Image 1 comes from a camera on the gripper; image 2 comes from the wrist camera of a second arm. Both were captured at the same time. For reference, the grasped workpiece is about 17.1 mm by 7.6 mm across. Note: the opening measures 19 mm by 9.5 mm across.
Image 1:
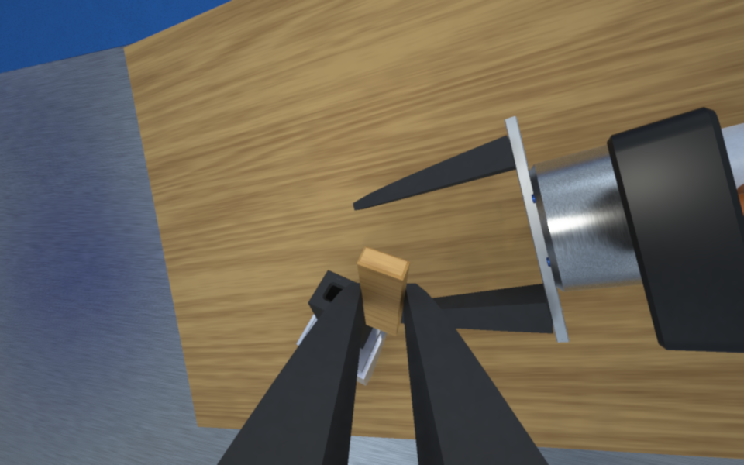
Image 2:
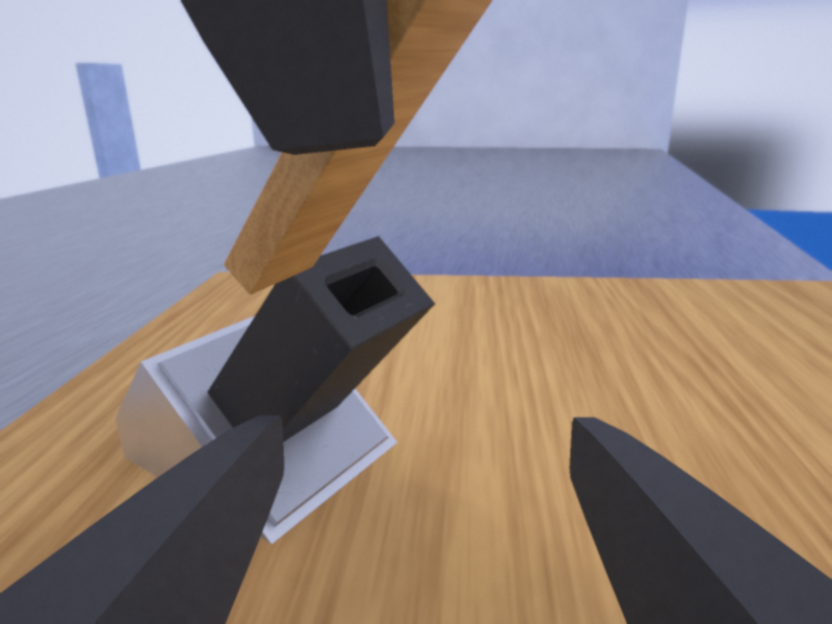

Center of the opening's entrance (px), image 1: [341, 296]
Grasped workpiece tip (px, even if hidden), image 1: [383, 324]
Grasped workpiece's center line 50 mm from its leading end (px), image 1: [383, 288]
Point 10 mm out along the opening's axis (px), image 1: [340, 290]
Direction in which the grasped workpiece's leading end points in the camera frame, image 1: [0.01, 0.55, 0.84]
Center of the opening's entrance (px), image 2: [367, 286]
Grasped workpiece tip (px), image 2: [269, 268]
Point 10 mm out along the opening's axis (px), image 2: [388, 259]
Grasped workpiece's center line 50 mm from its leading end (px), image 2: [406, 39]
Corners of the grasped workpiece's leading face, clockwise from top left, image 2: [225, 268], [287, 244], [308, 268], [248, 295]
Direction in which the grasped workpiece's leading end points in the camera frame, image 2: [-0.53, 0.57, 0.62]
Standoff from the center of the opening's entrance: 10.7 mm
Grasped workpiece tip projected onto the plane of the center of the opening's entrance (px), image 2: [249, 301]
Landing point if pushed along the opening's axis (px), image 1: [383, 329]

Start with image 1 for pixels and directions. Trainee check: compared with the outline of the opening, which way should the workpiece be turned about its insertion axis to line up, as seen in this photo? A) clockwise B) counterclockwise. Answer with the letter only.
A

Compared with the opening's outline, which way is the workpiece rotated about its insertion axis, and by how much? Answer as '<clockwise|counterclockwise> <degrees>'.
counterclockwise 4

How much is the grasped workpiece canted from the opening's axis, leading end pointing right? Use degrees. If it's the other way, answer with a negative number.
0

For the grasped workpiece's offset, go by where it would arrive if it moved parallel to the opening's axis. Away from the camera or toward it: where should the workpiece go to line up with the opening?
Away from it

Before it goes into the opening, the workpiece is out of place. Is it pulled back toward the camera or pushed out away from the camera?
Pulled back

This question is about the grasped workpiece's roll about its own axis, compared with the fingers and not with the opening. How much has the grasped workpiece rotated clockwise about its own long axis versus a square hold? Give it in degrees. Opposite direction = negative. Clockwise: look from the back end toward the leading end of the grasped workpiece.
+21

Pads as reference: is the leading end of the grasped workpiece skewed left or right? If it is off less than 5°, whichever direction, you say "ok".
ok

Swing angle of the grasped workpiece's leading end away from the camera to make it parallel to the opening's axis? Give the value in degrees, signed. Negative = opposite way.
0

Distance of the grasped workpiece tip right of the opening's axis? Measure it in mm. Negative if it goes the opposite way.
+20.4

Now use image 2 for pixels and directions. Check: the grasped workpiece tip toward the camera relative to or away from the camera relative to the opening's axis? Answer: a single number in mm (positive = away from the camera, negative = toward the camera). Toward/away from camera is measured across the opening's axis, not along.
-25.1

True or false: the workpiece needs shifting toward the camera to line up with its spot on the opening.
False
